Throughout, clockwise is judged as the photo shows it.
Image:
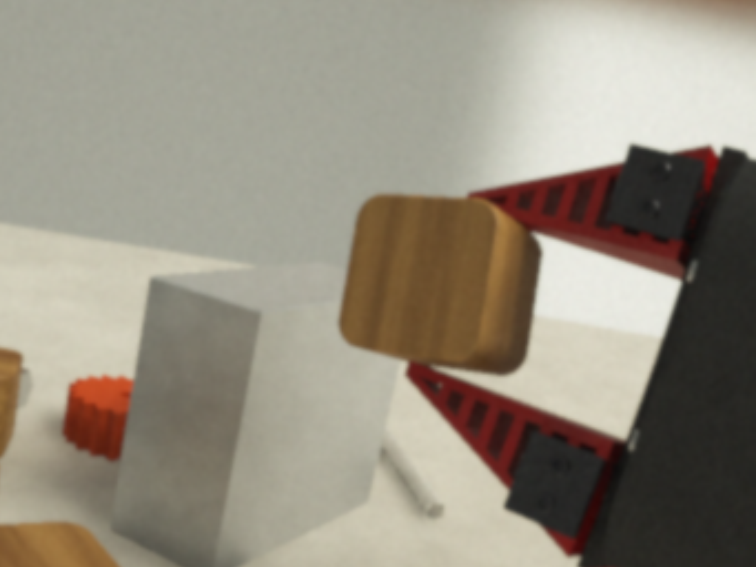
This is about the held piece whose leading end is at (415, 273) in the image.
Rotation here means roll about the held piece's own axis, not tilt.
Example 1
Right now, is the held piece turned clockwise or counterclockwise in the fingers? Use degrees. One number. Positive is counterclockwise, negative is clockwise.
11.2
